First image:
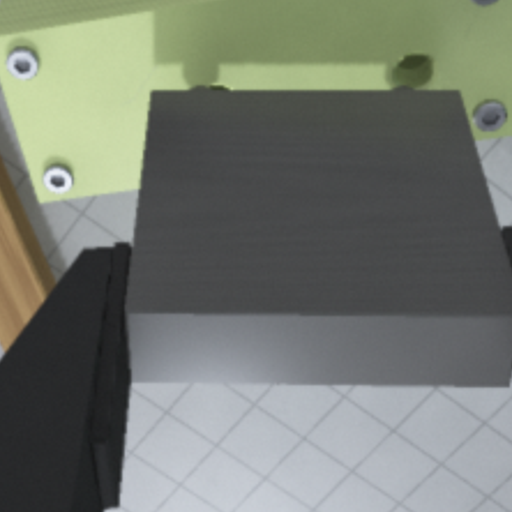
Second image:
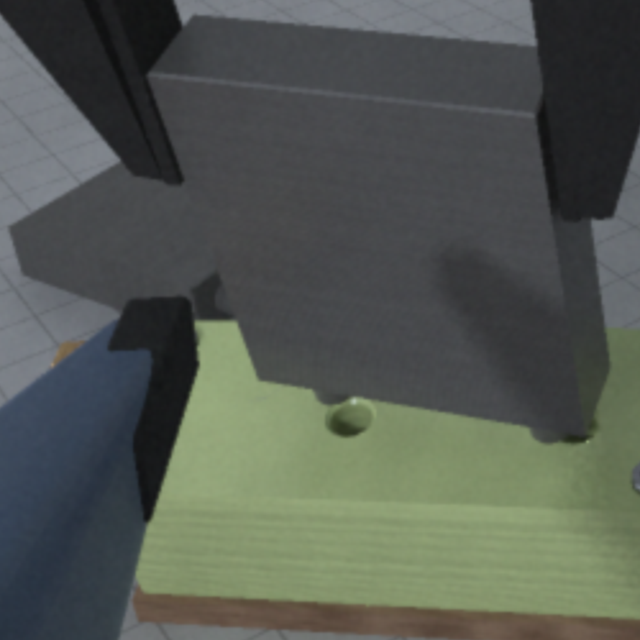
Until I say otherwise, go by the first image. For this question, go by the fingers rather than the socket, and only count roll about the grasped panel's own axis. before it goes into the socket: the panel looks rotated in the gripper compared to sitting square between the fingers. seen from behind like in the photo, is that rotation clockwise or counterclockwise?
clockwise
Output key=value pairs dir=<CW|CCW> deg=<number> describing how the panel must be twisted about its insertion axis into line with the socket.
dir=CCW deg=10
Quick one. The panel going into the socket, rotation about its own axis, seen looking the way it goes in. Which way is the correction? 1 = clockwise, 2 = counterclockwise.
2
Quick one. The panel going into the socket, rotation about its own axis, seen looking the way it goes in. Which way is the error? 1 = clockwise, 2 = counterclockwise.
1
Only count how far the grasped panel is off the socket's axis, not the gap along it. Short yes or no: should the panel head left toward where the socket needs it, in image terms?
No
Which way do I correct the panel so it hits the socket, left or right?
right
